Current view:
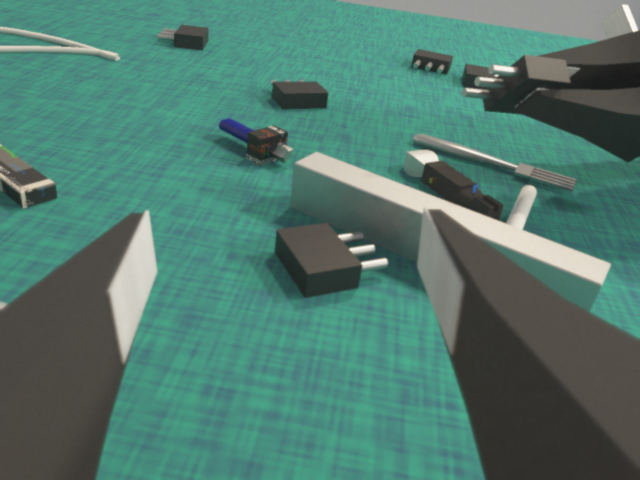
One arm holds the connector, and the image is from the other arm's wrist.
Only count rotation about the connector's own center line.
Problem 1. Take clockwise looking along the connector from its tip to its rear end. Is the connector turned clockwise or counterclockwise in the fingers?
Clockwise
